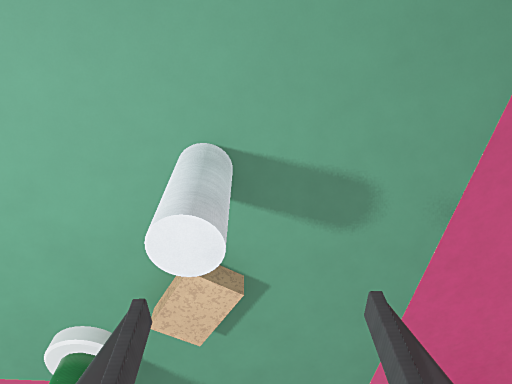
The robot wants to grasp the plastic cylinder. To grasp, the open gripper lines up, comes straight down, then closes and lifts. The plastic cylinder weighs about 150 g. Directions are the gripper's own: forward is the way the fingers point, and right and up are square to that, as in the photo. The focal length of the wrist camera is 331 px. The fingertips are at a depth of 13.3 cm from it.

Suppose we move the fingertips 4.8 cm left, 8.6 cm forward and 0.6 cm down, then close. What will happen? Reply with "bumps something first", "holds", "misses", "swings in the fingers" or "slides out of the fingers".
holds

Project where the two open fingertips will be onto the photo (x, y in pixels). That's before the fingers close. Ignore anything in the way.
[110, 209] and [247, 204]

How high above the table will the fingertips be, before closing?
7.0 cm

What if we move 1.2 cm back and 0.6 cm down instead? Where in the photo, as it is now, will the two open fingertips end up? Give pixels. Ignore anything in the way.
[144, 347] and [372, 339]

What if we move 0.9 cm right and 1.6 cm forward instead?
[178, 280] and [374, 273]

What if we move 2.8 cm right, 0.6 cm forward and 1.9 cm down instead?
[223, 326] and [418, 319]

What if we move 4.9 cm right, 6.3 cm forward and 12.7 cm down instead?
[266, 353] and [381, 349]
